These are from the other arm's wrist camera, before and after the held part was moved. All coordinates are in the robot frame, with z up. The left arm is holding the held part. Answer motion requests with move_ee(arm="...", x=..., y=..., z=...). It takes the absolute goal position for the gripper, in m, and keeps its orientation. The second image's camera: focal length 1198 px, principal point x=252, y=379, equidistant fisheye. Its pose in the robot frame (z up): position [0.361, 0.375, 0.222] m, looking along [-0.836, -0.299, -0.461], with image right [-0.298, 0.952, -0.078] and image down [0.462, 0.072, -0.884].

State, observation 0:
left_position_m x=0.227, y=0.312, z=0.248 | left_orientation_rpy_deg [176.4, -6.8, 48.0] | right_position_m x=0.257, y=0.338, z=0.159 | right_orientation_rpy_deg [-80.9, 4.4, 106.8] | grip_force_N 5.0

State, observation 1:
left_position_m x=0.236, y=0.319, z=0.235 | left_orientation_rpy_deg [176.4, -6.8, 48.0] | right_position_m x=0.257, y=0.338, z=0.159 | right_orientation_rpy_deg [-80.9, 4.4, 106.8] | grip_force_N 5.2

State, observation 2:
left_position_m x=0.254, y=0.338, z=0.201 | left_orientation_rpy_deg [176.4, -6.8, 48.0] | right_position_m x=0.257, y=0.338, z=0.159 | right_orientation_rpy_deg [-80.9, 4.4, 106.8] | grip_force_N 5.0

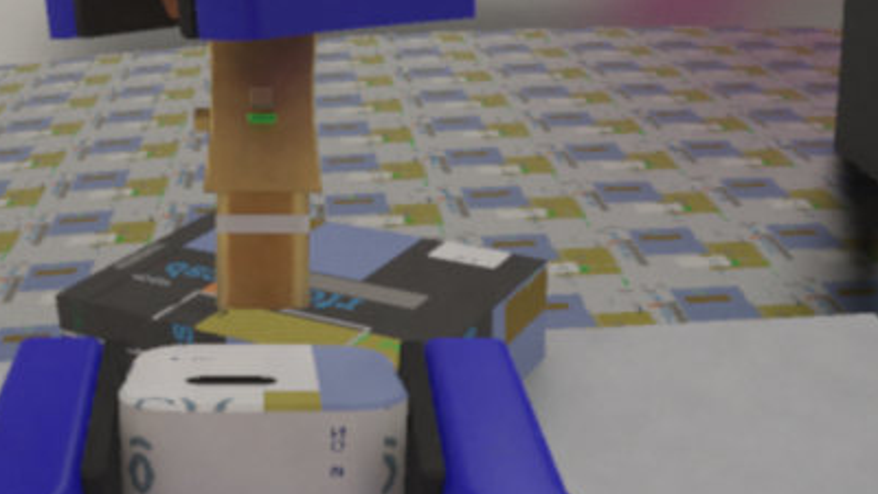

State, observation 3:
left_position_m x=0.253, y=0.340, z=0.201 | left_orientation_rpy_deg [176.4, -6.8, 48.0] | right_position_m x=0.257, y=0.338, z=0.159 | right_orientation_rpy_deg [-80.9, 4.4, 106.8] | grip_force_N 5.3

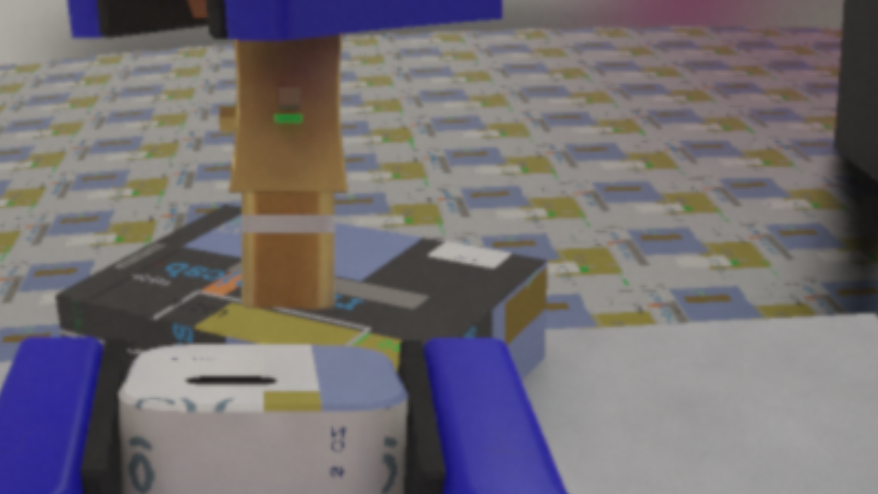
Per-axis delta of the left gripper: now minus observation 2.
x=-0.001, y=0.002, z=0.000
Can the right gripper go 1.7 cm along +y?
move_ee(arm="right", x=0.257, y=0.355, z=0.159)
